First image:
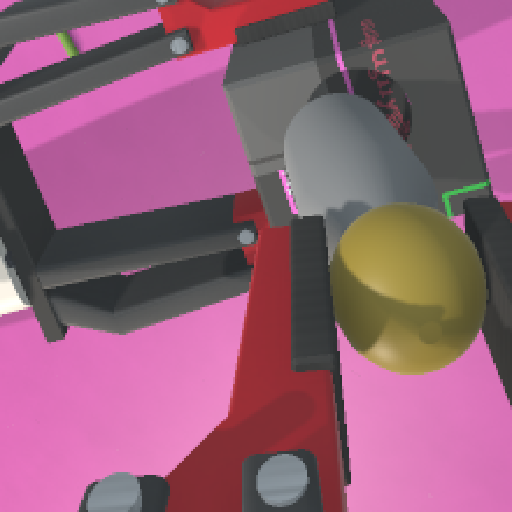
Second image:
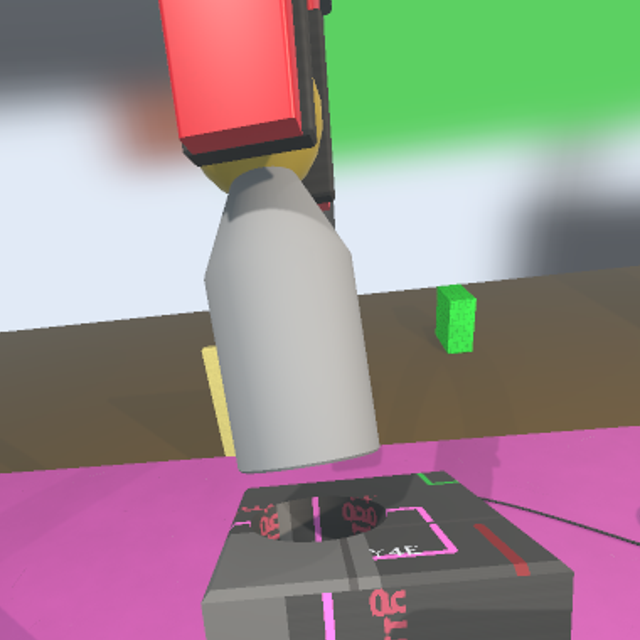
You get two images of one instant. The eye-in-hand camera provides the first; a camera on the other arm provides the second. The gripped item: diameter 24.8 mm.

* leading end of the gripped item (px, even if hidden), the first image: x=338, y=146
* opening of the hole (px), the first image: x=358, y=119
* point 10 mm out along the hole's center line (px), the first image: x=362, y=138
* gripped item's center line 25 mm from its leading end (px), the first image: x=361, y=193
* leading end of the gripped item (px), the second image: x=309, y=460
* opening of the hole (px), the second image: x=318, y=516
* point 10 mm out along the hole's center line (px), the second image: x=313, y=465
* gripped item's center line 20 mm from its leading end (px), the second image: x=290, y=345
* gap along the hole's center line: 12 mm
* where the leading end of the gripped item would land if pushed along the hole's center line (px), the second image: x=315, y=526
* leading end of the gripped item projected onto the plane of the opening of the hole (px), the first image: x=334, y=123

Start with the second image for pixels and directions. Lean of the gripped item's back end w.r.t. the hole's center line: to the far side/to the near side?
far side

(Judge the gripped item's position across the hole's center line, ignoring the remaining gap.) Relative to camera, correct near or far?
Far

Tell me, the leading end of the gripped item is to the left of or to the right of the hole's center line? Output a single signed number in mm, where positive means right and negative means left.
-1

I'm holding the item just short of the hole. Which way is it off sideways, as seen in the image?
Left.

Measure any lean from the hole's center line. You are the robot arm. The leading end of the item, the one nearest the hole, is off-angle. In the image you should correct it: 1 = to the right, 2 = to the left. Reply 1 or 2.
2

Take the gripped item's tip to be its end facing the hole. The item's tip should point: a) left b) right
a
